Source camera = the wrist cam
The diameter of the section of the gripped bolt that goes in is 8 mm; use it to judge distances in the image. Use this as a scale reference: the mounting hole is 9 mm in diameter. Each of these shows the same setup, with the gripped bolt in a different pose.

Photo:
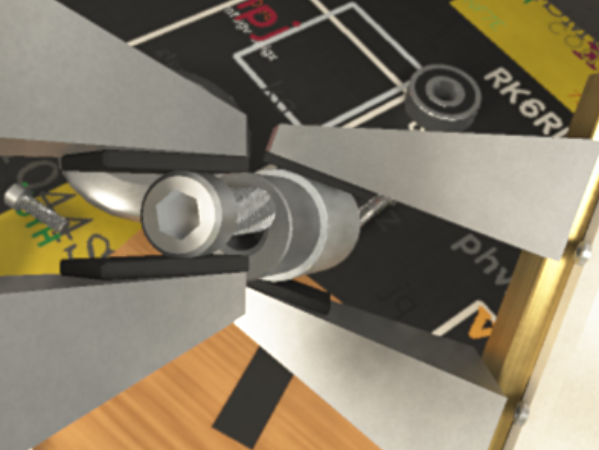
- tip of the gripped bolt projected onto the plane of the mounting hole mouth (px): [260, 209]
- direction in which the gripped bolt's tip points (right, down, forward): [0.26, 0.05, 0.96]

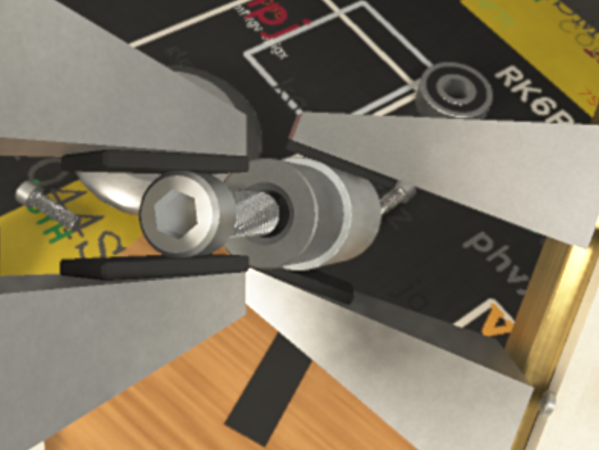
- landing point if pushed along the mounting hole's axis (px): [264, 213]
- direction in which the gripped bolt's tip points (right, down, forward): [0.29, 0.07, 0.96]

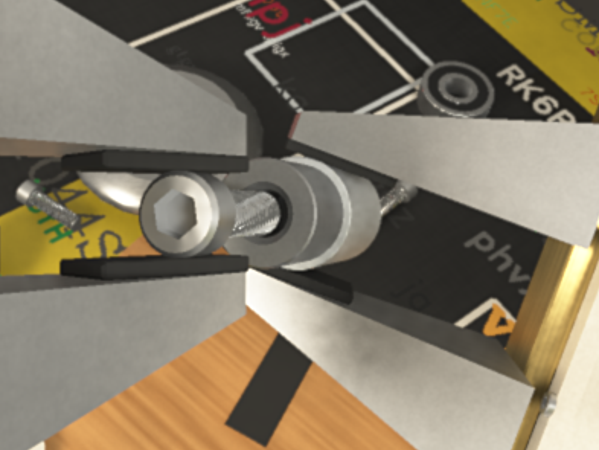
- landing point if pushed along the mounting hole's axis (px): [263, 213]
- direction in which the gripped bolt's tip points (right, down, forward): [0.29, 0.07, 0.95]

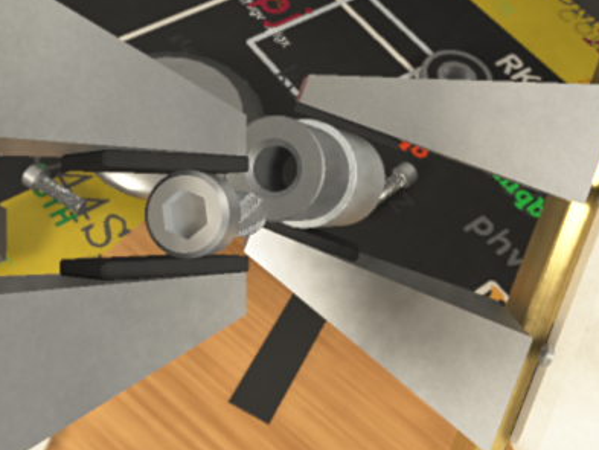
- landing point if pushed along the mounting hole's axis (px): [261, 213]
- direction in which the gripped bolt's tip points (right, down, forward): [0.18, 0.08, 0.98]

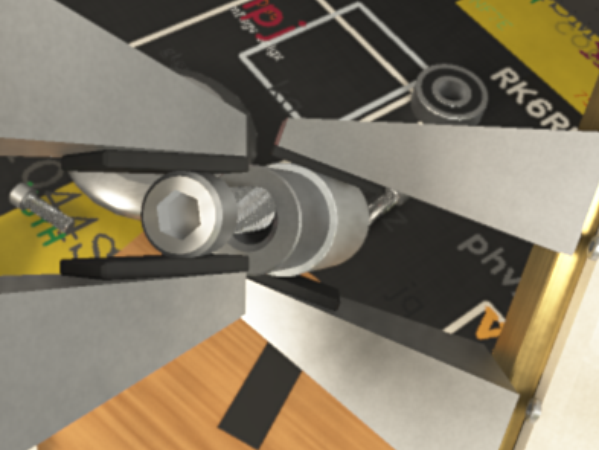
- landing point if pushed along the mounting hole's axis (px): [257, 208]
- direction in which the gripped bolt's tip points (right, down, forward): [0.25, 0.04, 0.97]

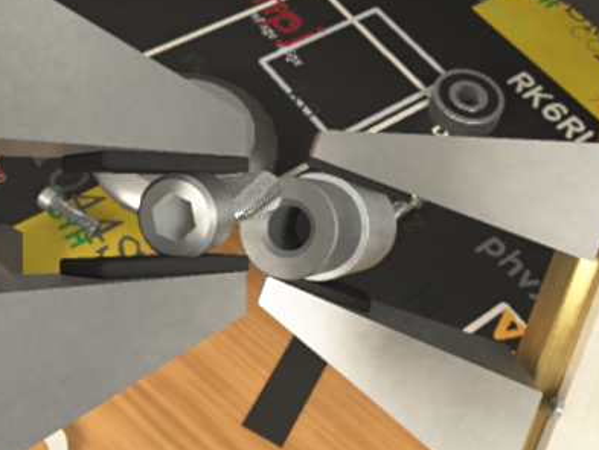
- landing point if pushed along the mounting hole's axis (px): [285, 193]
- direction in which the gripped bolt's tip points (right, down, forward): [0.32, -0.05, 0.95]

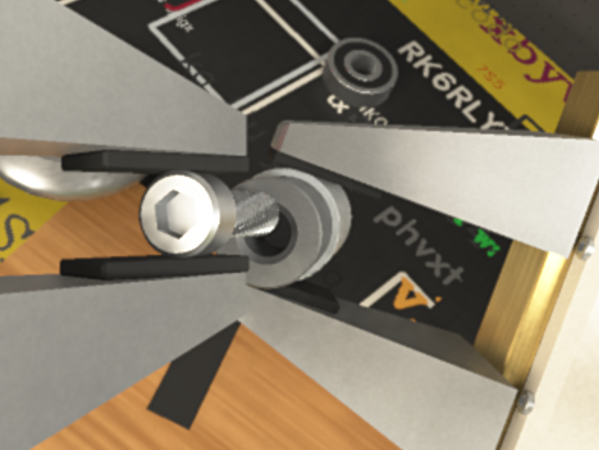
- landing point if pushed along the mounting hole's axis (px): [259, 213]
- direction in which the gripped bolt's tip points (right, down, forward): [0.29, 0.07, 0.96]

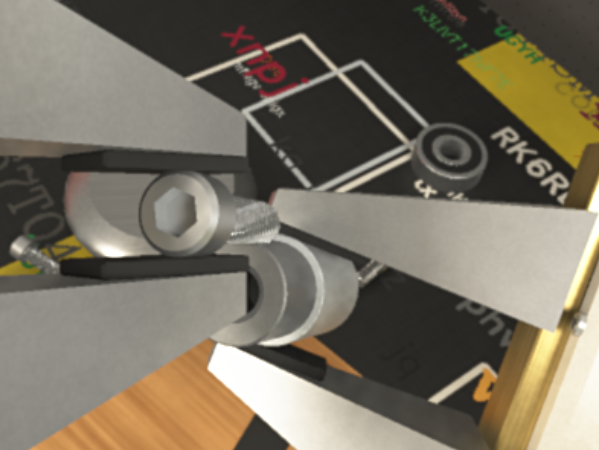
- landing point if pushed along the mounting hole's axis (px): [269, 225]
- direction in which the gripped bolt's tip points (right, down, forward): [0.29, 0.13, 0.95]
